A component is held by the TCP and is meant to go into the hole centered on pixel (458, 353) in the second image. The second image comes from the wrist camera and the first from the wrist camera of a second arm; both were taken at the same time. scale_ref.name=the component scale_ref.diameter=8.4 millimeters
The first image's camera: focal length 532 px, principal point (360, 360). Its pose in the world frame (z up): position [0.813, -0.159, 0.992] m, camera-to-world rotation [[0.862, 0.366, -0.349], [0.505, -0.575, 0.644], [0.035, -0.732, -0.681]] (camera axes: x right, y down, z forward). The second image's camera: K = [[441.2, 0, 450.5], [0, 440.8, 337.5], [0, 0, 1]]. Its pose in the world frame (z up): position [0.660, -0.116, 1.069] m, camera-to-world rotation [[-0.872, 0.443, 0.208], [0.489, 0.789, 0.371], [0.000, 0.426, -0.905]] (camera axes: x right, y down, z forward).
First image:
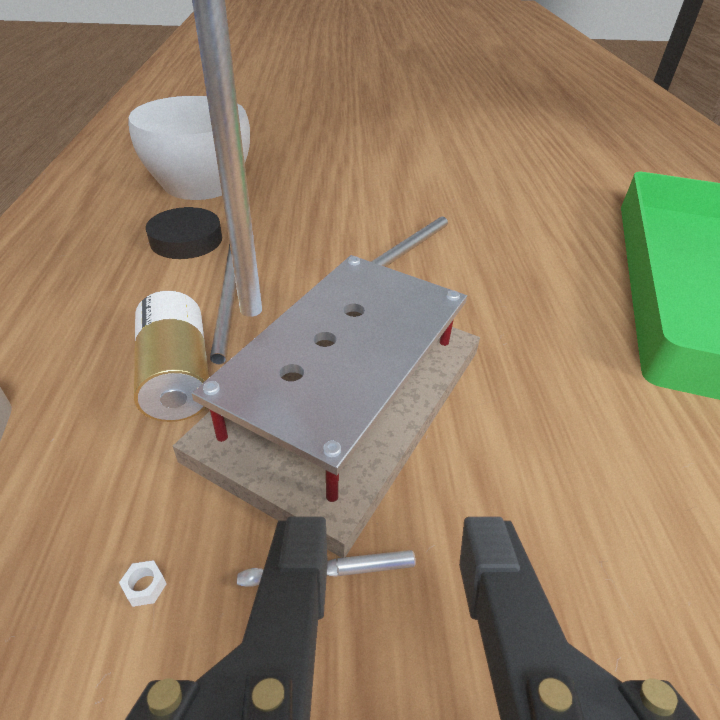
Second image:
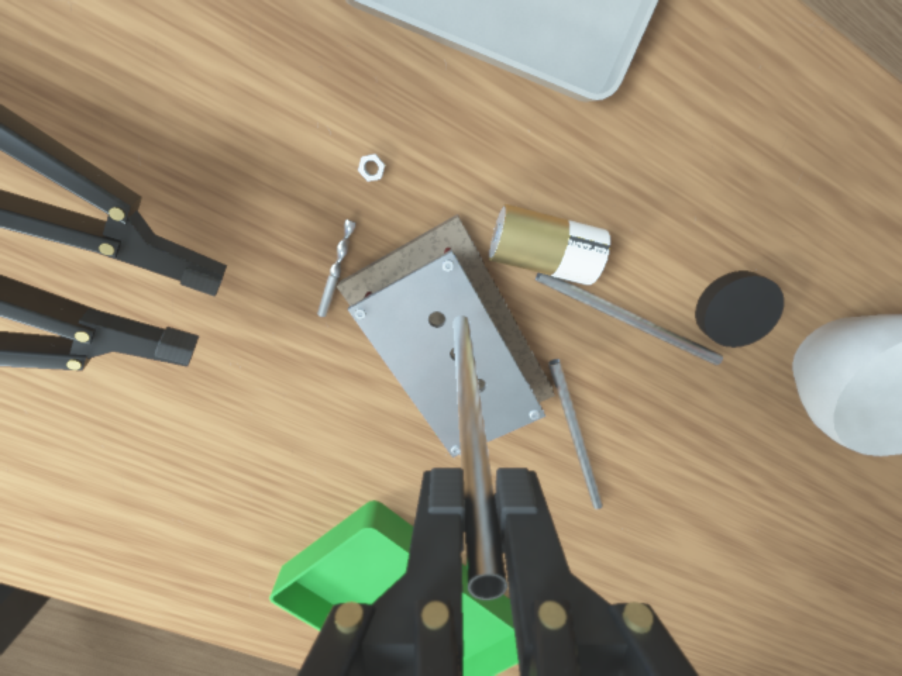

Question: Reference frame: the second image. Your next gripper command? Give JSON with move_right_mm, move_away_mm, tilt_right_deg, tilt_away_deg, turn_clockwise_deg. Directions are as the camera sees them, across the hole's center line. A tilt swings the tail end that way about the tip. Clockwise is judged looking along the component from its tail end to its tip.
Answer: {"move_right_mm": -2.4, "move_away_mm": 31.2, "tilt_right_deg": -1, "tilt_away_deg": 0, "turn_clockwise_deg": 0}
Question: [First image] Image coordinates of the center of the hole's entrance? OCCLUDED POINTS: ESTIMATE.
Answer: (325, 339)
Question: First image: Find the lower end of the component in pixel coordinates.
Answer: (251, 309)
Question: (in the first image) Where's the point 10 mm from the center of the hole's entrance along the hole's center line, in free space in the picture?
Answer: (324, 321)
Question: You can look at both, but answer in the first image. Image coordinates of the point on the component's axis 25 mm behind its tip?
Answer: (243, 253)
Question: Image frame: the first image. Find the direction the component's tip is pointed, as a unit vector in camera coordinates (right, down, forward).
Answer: [-0.03, 0.74, 0.67]
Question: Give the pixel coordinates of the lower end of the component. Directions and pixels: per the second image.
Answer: (461, 323)
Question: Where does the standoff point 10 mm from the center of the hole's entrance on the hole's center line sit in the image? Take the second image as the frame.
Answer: (458, 362)
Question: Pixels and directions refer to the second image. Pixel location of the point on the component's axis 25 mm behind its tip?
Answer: (463, 345)
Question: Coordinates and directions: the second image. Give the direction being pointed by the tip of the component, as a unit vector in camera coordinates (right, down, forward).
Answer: [-0.02, -0.43, 0.90]
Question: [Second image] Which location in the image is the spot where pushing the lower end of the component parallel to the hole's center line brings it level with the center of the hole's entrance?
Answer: (460, 304)
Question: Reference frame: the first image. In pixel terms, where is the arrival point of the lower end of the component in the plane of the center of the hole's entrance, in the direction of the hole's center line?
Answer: (257, 360)
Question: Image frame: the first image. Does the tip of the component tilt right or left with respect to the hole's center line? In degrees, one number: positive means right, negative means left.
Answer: 0
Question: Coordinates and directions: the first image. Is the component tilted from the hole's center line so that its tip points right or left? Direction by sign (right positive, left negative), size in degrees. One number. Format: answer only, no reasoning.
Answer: 0
